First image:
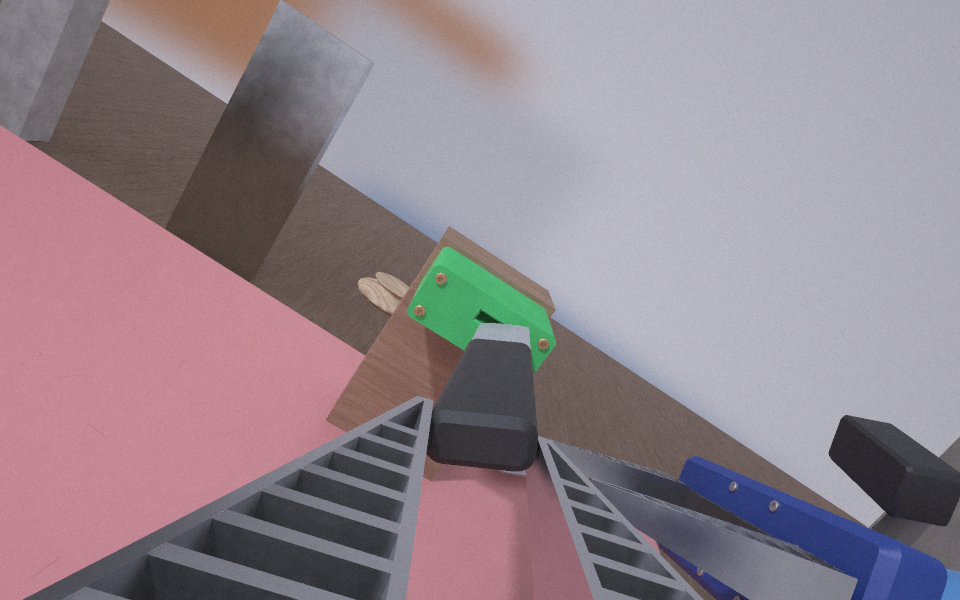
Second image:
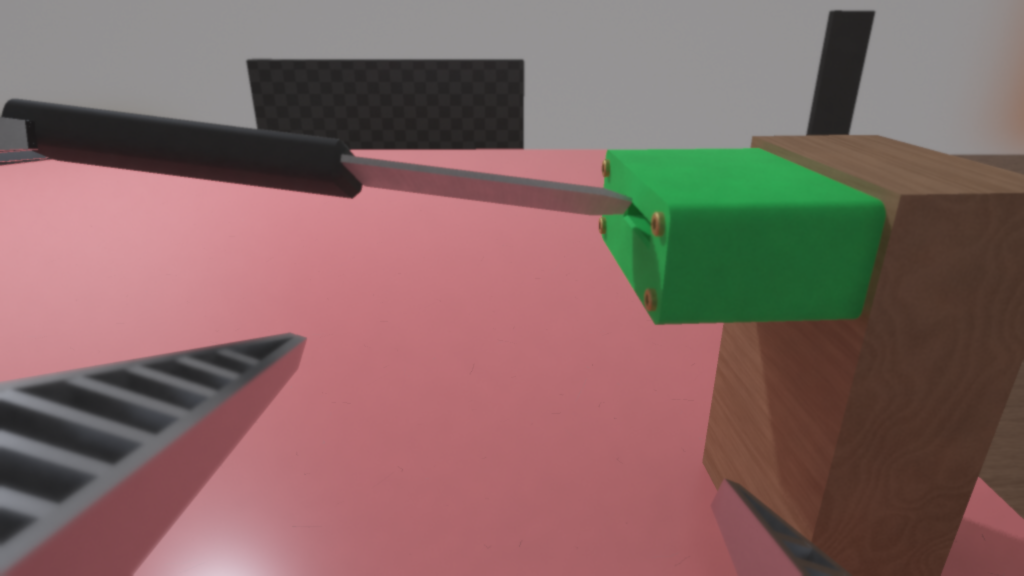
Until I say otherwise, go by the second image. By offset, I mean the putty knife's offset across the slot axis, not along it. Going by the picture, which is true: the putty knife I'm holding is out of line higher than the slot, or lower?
higher
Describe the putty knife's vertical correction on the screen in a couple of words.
Move it down
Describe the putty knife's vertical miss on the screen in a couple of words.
Too far up
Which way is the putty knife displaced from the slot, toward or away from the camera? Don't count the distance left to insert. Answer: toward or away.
toward
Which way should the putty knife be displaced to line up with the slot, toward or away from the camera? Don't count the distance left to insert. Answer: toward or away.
away
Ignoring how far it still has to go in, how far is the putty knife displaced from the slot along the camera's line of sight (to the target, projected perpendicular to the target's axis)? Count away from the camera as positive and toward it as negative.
-1 mm
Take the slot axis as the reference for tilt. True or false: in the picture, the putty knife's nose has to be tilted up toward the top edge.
True
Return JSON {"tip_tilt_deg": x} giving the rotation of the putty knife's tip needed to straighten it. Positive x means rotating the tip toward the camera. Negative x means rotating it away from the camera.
{"tip_tilt_deg": -6.0}
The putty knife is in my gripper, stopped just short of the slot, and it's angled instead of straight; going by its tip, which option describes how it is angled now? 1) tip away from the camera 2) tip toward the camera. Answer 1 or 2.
2
